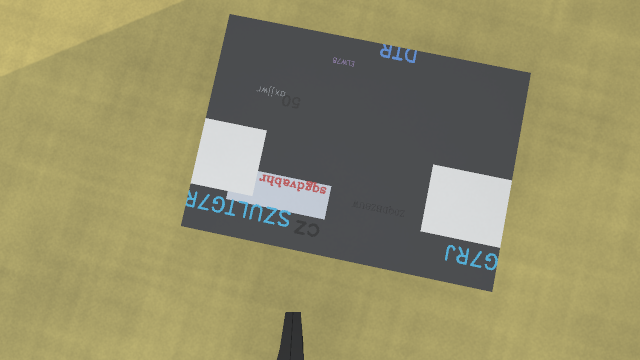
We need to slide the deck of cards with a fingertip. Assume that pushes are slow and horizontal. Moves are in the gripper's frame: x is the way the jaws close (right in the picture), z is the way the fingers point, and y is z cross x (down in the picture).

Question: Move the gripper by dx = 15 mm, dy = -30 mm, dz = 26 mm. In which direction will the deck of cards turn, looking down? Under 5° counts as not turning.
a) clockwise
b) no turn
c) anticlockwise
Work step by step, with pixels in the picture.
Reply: The push goes from [294, 324] to [344, 185].
In the picture, it goes mostly up.
The center of mass is at [355, 153].
The push's line passes through the center of mass.
Pushing up, through the center of mass, slides it with almost no turn.
Answer: b
